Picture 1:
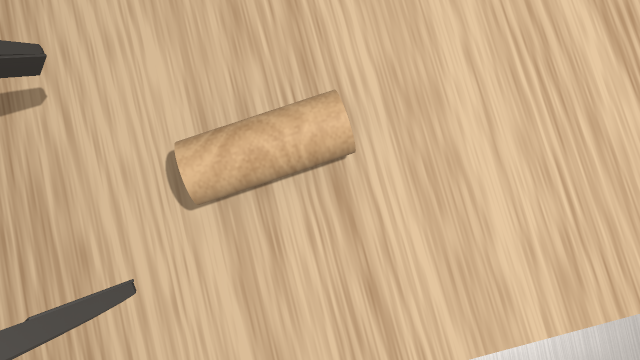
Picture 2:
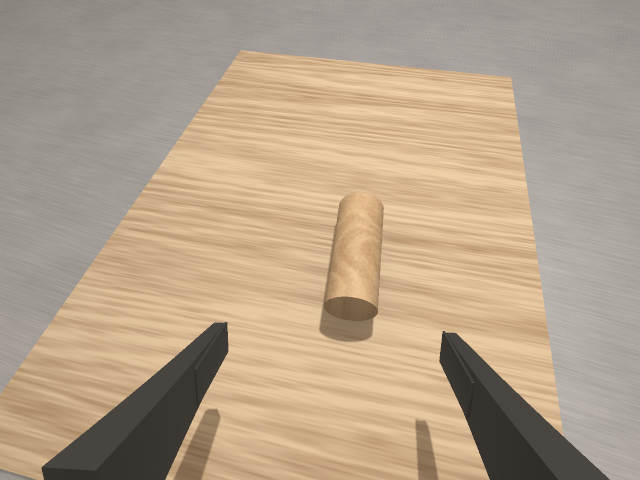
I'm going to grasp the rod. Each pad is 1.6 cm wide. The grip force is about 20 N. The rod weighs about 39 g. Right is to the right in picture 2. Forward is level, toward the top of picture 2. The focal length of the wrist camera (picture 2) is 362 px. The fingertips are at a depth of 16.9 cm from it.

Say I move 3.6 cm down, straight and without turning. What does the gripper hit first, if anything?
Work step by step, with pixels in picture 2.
Path of the gripper's tip: (333, 341) to (332, 364)
Height above the table: 5.0 cm to 1.4 cm
Nothing is in the way.
Answer: Nothing
